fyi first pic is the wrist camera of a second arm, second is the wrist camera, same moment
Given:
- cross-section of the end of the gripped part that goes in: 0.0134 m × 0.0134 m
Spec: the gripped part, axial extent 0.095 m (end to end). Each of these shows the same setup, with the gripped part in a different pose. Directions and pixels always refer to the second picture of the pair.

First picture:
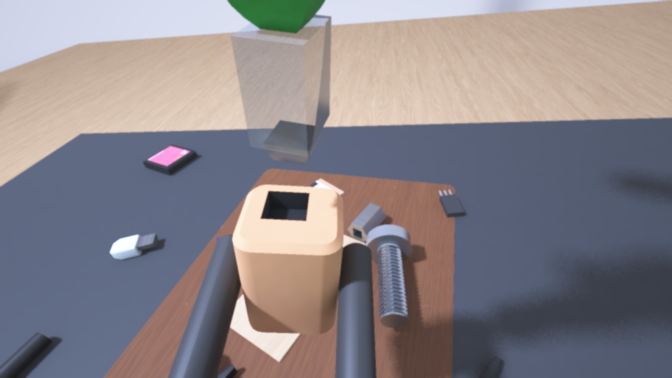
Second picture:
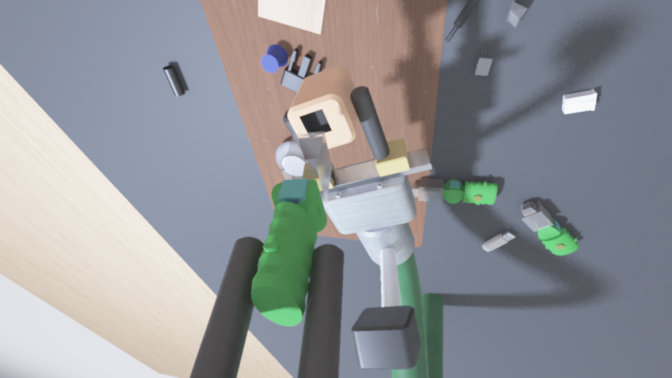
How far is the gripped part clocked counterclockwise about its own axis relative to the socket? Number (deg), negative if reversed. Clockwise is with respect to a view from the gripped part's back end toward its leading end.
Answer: -13
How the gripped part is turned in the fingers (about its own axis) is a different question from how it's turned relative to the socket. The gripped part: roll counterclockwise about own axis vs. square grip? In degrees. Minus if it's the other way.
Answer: 15
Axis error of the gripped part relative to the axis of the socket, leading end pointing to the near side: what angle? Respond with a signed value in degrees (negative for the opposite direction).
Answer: 5
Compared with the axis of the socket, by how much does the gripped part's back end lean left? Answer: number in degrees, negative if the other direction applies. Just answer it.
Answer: -2
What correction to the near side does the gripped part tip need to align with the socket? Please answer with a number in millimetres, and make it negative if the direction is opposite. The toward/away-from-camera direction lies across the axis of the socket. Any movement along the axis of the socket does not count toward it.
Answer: -1.9
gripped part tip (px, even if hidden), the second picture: (315, 141)

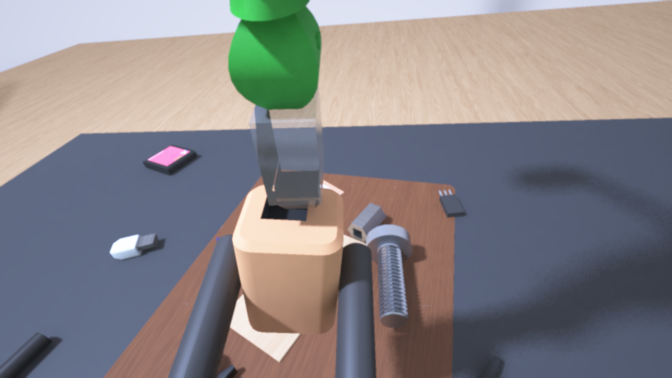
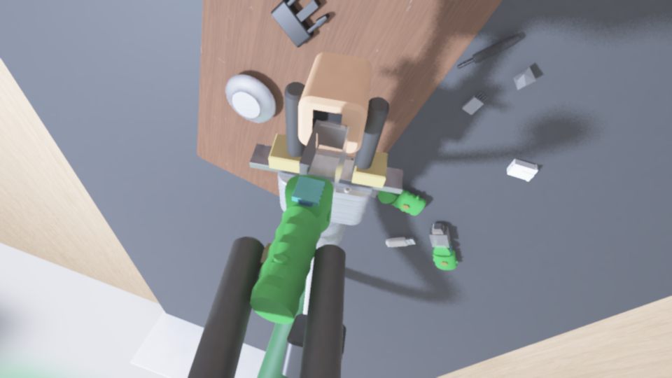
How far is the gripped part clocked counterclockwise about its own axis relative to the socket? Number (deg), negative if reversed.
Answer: 1
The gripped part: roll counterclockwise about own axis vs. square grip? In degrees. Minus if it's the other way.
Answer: 1
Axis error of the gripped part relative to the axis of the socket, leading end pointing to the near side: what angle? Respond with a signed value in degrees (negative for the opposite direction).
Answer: 5
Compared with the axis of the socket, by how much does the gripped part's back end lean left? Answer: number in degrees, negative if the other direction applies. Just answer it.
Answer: 5
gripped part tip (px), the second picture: (335, 129)

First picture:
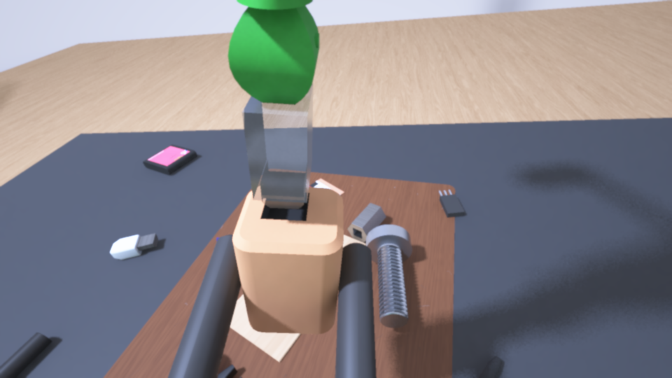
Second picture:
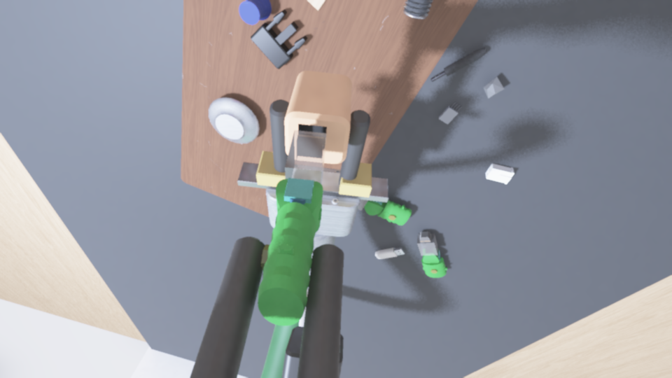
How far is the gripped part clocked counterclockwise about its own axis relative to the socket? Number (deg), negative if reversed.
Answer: 0
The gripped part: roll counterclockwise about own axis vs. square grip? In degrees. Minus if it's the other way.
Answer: 0
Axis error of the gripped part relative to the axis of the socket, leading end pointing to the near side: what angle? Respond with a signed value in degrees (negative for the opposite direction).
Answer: 0
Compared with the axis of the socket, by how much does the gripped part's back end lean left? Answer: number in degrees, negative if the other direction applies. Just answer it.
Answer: 0
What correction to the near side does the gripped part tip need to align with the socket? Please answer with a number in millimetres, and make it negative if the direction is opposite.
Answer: 0.0
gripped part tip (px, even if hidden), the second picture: (311, 139)

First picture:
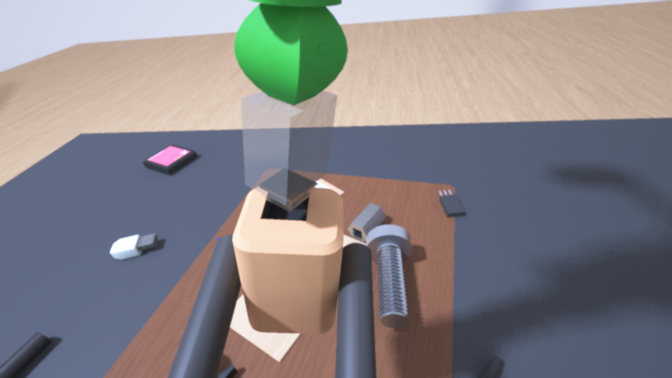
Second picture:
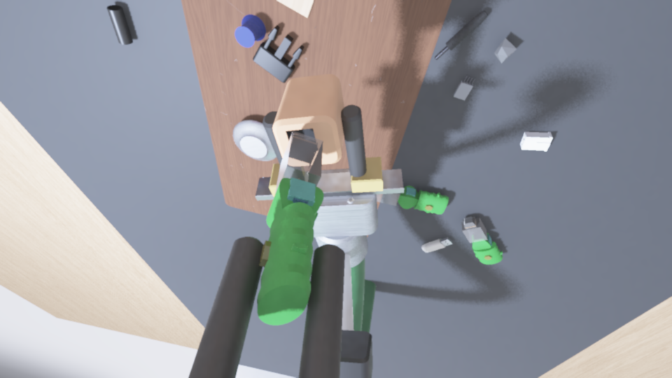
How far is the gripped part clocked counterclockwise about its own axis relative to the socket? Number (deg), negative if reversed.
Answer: -31
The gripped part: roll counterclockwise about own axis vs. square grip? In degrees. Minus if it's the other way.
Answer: -17
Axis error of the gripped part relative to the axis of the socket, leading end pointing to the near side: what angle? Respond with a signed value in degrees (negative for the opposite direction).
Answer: -3
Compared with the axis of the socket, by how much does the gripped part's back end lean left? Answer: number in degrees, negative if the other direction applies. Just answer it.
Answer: -3
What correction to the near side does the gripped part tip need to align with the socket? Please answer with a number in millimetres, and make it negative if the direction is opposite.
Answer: -0.4
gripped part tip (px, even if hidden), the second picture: (302, 143)

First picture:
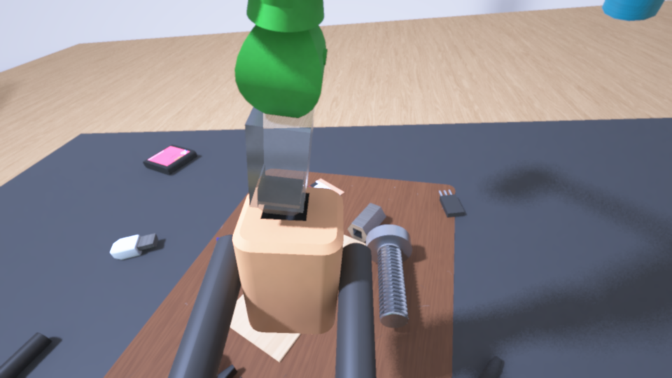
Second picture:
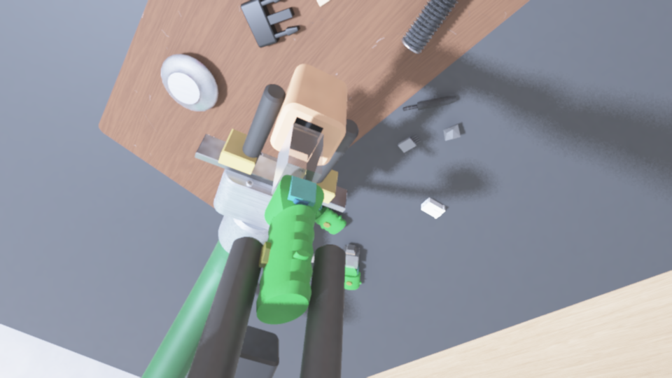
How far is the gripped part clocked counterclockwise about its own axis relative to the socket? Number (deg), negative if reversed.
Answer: 0
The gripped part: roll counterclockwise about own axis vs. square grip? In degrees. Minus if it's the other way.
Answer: -21
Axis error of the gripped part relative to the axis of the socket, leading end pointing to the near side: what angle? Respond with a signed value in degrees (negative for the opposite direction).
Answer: 4
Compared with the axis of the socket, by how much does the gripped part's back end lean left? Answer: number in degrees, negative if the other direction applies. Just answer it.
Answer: -4
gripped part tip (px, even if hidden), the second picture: (301, 133)
